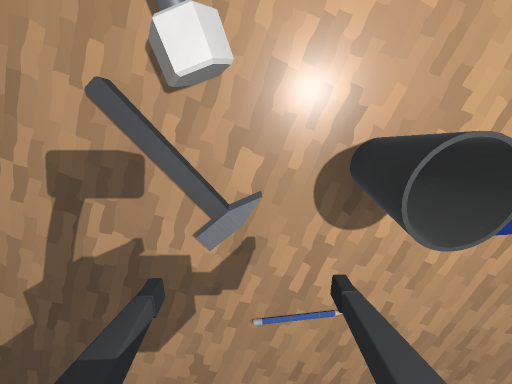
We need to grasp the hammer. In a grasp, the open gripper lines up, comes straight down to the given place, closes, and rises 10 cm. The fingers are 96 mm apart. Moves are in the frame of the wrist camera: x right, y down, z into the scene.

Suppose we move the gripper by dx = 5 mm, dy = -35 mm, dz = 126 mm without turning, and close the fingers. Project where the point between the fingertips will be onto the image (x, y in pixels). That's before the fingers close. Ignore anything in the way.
(256, 209)

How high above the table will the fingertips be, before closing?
8 mm

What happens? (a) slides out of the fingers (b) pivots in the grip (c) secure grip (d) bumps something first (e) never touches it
d

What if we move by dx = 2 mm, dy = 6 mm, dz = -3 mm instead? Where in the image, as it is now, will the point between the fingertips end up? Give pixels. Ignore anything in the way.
(252, 298)

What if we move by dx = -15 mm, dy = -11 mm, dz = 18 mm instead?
(227, 258)

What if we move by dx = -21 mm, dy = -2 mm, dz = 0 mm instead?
(211, 283)

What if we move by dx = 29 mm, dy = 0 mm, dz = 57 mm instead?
(285, 257)
